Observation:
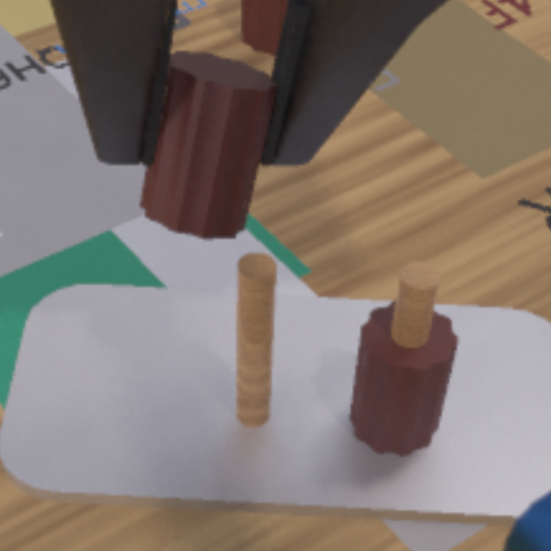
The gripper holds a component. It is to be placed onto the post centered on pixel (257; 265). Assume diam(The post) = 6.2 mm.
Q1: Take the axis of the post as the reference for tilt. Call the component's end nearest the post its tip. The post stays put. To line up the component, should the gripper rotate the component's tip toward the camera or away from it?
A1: Rotate the tip 19° away from the camera.

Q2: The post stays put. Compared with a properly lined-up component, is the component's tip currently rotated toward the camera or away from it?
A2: The tip is rotated 19° toward the camera.

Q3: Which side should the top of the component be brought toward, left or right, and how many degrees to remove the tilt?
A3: Left, 12°

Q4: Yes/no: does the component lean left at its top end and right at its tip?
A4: no

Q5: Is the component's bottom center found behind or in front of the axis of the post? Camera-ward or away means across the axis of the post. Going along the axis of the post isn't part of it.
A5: behind

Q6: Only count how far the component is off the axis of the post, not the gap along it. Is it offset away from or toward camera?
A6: Away
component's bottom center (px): (192,217)
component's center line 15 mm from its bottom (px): (212,118)
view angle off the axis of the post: 49°
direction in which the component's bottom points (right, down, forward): [-0.25, 0.79, 0.57]
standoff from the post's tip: 5.7 mm
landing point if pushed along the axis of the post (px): (193,246)
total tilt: 22°
